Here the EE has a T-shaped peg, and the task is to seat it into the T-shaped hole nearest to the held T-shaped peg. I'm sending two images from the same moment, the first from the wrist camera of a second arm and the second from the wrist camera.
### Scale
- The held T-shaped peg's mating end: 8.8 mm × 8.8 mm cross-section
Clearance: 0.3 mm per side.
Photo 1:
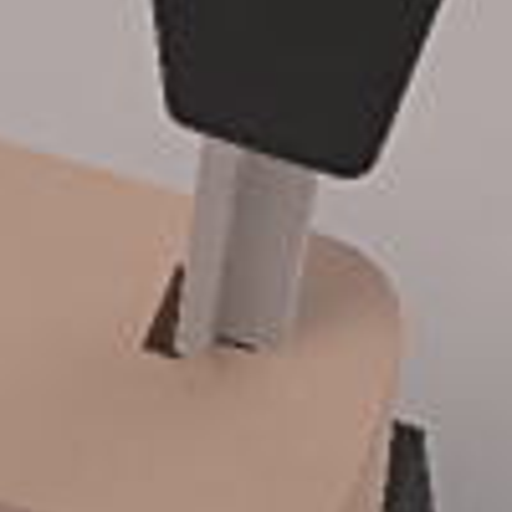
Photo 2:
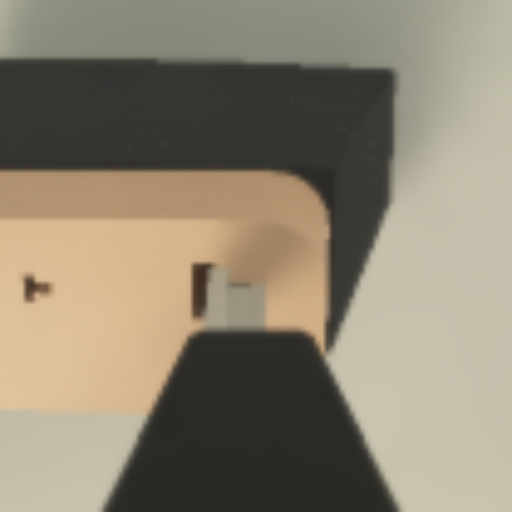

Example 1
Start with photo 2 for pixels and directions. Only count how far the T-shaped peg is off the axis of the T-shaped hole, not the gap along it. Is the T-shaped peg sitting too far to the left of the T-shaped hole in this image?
No
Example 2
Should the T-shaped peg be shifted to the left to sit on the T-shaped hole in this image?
Yes
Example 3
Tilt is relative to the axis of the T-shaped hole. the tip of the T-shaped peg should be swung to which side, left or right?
right
